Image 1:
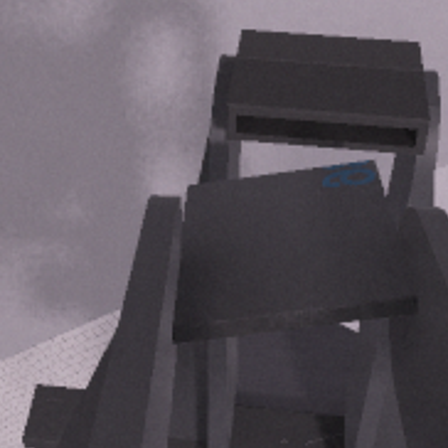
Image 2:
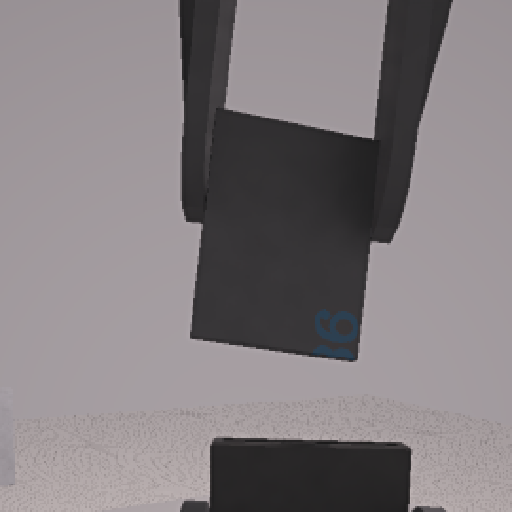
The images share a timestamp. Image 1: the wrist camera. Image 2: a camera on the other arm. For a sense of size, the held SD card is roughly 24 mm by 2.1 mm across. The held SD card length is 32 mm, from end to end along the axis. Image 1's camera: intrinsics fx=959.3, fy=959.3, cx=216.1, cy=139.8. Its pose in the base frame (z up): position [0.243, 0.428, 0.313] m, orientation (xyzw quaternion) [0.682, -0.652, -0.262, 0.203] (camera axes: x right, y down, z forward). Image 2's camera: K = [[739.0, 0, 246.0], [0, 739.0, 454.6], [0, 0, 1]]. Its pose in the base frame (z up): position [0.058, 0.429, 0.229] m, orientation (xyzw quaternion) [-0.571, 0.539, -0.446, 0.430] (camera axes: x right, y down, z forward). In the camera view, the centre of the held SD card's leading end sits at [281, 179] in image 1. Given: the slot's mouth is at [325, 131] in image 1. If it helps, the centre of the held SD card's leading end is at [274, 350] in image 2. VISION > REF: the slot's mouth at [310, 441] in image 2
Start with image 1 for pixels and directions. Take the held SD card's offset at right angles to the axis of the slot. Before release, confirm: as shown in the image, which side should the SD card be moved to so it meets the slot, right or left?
Right
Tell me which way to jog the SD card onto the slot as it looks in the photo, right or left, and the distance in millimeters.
Right, 5 millimeters
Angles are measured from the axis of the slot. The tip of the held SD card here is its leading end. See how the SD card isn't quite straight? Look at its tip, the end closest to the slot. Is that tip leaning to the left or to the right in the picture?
Left
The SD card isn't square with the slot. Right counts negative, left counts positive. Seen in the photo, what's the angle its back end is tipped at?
-5°
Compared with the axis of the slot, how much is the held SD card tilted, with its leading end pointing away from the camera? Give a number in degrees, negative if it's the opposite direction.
10
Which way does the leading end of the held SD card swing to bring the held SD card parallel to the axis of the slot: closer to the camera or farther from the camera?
closer
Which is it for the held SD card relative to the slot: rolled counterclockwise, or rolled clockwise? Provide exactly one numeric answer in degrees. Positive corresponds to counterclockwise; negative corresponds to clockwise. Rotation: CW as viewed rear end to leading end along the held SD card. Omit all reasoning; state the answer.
12
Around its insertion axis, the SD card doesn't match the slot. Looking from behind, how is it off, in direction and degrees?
Counter-clockwise by 12°
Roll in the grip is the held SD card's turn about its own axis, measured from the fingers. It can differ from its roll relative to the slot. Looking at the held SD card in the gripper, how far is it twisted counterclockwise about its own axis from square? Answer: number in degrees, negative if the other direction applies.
12
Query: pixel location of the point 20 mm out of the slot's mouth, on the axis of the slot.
[322, 219]
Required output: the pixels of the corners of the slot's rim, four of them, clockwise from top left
[236, 114], [418, 129], [415, 147], [235, 132]
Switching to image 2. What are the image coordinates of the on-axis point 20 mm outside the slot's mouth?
[315, 298]
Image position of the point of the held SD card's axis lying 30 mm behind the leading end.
[297, 140]
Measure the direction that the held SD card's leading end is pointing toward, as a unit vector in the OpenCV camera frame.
[-0.11, 0.99, -0.03]
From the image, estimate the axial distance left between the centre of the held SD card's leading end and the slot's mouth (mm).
13 mm
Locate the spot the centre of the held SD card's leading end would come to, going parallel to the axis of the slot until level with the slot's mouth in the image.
[271, 440]
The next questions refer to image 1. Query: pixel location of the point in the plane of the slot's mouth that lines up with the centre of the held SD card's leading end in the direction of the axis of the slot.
[286, 126]
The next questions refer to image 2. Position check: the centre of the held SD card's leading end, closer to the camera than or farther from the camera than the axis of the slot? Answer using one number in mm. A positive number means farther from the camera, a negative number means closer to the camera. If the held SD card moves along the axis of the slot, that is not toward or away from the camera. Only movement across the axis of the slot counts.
0
